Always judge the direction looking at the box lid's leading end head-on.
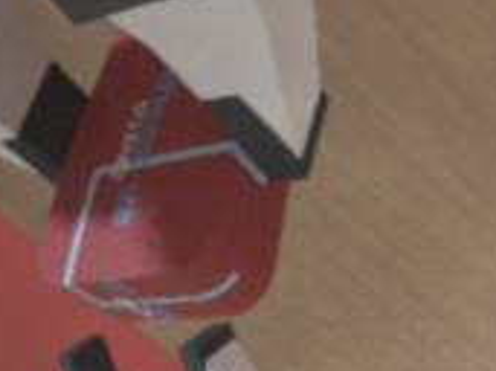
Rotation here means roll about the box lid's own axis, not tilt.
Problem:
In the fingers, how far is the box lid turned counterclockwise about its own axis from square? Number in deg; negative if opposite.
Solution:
-3
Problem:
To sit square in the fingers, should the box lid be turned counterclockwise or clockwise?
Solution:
Counterclockwise
